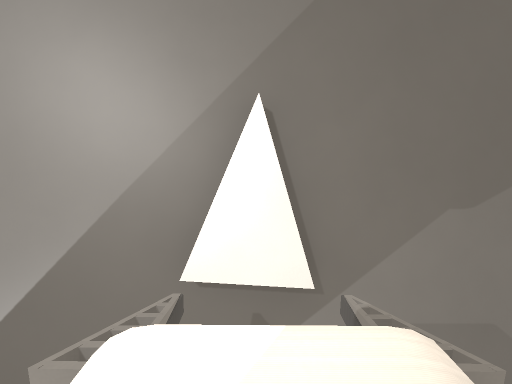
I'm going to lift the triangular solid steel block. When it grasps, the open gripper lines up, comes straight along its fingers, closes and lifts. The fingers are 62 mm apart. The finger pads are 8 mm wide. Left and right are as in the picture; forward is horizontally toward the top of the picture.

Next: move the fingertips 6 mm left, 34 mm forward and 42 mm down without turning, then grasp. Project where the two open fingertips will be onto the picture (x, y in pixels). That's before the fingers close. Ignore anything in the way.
(194, 215) and (303, 217)

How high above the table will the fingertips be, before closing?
9 mm

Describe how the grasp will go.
It's held firmly, and lifts cleanly.

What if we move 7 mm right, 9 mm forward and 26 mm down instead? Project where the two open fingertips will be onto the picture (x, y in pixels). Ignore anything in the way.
(211, 266) and (335, 267)

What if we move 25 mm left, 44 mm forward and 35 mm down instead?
(156, 197) and (270, 199)

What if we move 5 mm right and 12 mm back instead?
(195, 335) and (353, 336)

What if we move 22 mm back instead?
(181, 362) and (341, 363)

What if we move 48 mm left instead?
(61, 303) and (219, 304)

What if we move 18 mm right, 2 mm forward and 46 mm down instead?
(236, 272) and (344, 273)

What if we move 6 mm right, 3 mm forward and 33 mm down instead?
(211, 275) and (329, 276)
